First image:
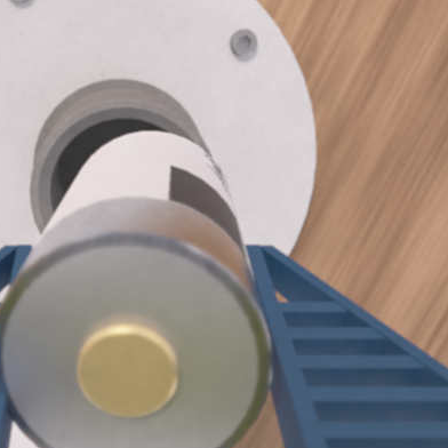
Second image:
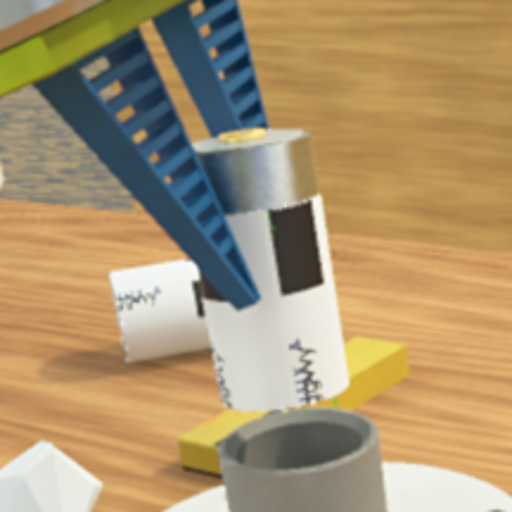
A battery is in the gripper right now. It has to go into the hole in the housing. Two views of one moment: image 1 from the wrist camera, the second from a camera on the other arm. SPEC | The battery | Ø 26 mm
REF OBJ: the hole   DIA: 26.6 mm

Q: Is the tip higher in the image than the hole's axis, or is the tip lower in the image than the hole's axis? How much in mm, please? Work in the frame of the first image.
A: lower, 0.2 mm
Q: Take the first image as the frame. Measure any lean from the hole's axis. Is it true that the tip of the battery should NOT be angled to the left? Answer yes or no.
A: no
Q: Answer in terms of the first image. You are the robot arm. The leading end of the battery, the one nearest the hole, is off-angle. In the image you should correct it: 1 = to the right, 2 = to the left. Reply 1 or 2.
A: 2
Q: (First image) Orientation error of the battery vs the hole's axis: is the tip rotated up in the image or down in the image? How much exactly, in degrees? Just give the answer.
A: up, 3°
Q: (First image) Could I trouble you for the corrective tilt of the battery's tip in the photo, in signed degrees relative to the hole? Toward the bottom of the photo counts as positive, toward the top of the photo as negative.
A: +3°
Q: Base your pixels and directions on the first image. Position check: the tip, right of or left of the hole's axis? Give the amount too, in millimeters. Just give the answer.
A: right, 3.8 mm
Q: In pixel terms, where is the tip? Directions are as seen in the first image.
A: (150, 211)
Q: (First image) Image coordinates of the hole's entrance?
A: (124, 194)
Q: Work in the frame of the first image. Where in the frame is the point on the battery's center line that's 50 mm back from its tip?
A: (127, 367)
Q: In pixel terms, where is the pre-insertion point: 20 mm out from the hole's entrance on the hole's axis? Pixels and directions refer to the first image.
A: (129, 223)
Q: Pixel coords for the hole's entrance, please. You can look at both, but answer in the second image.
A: (298, 438)
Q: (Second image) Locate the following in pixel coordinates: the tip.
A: (285, 393)
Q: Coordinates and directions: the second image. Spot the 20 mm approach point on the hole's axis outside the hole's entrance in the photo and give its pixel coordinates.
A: (285, 347)
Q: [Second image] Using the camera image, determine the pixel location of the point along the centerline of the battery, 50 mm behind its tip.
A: (243, 139)
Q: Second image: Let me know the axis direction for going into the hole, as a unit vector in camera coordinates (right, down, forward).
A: [0.09, 0.86, 0.49]
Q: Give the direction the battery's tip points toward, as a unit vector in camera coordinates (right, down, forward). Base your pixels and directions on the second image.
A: [0.12, 0.92, 0.38]
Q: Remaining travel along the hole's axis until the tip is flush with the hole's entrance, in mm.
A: 11.6 mm
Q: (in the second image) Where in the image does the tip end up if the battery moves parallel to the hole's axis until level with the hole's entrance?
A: (293, 446)
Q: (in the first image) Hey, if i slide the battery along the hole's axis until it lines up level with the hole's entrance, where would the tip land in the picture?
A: (145, 196)
